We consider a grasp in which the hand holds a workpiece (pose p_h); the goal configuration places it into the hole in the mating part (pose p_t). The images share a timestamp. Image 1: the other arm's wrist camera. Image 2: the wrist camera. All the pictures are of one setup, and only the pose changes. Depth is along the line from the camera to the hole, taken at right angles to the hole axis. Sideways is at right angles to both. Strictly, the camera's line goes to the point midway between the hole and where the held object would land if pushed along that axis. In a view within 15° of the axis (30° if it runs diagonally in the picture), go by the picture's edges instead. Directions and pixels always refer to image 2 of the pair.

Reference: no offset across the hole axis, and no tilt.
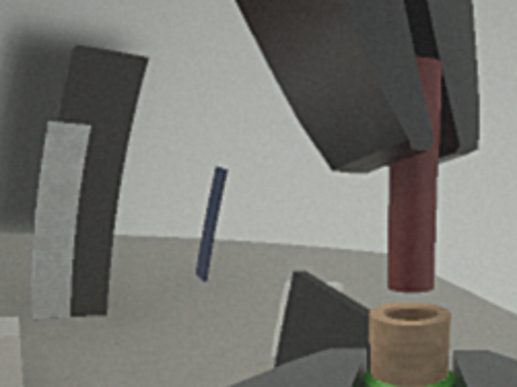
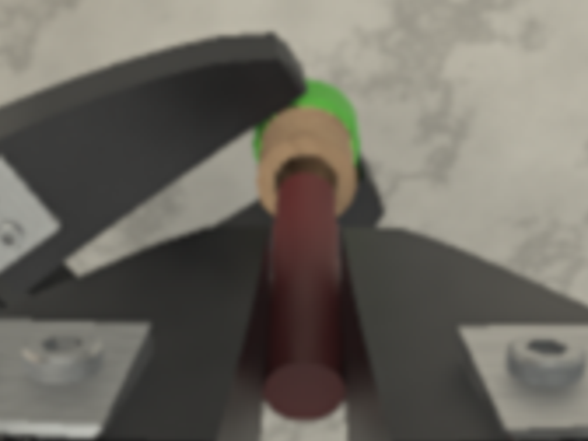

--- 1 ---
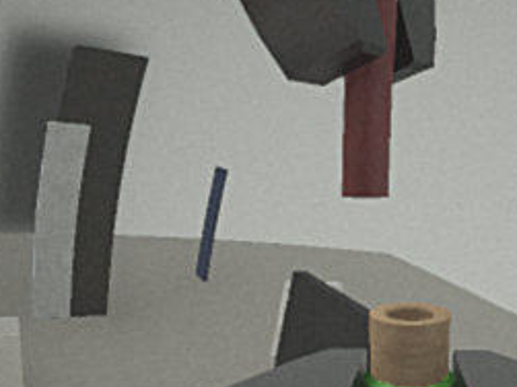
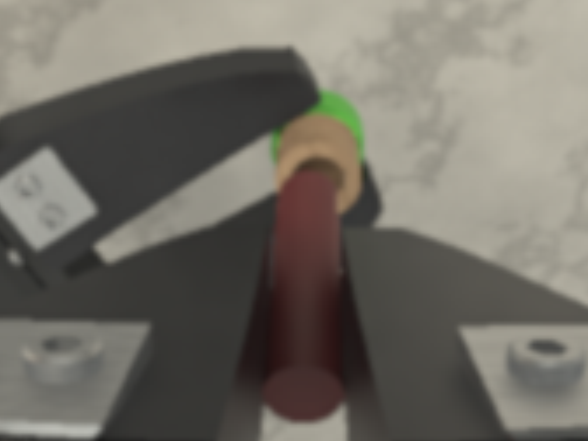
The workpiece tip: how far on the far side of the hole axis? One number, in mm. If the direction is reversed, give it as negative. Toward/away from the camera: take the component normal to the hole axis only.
-10
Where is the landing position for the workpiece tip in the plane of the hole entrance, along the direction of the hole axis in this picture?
(308, 134)

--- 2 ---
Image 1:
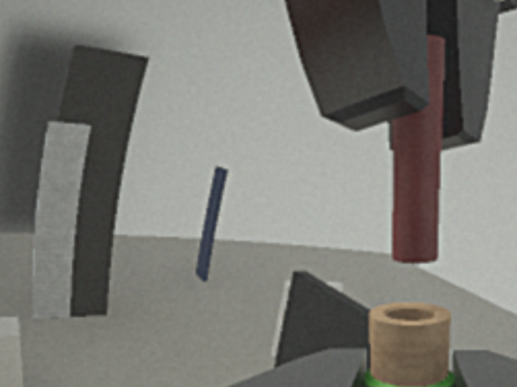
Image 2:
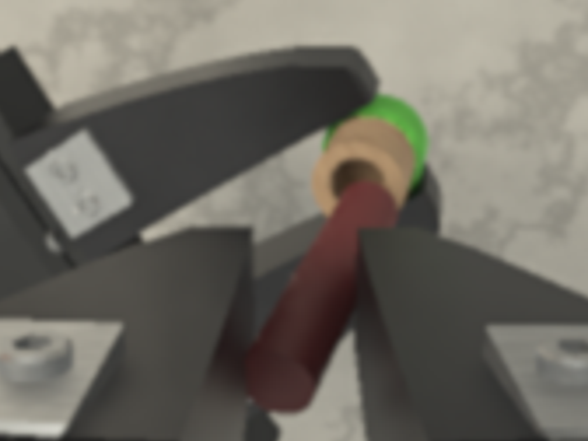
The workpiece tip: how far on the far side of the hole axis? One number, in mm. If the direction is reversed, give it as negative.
-3
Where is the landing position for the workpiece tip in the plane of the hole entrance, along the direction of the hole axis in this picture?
(380, 181)

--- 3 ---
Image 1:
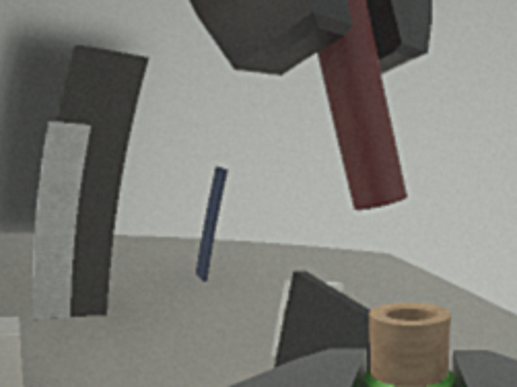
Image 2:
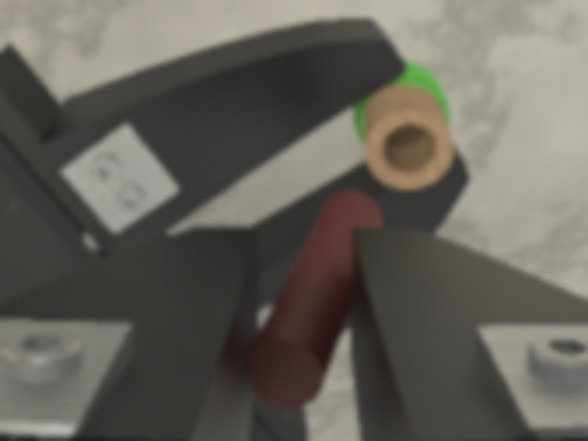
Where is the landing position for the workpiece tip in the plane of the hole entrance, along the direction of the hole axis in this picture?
(346, 154)
